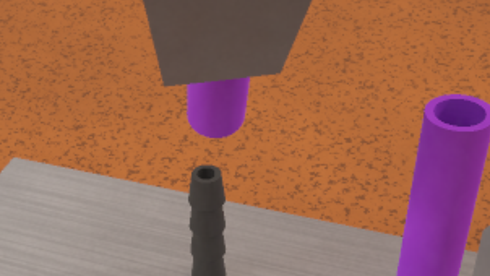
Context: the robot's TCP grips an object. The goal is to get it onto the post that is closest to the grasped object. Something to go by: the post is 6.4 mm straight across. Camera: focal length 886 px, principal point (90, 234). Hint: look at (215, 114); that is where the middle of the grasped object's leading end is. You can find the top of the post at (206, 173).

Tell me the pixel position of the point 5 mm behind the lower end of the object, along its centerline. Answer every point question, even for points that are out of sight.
(217, 97)
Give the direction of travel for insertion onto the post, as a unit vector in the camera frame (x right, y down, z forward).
[0.10, 0.75, 0.66]
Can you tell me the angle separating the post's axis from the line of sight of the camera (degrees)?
52.4
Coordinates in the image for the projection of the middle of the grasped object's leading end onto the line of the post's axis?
(204, 115)
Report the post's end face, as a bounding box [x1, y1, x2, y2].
[191, 164, 221, 182]
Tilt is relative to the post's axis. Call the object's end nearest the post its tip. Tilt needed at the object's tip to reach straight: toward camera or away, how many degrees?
Toward, 25.0°
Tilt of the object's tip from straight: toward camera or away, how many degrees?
Away, 25.0°
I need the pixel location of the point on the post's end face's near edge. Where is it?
(206, 182)
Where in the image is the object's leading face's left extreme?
(187, 114)
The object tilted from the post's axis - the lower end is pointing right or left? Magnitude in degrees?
2.5° left
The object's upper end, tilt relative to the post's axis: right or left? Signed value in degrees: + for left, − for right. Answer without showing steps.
-2.5
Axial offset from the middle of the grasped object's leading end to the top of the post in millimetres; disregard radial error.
12 mm
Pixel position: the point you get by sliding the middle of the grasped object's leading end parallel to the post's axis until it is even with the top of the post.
(216, 172)
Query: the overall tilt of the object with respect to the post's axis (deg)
25.1
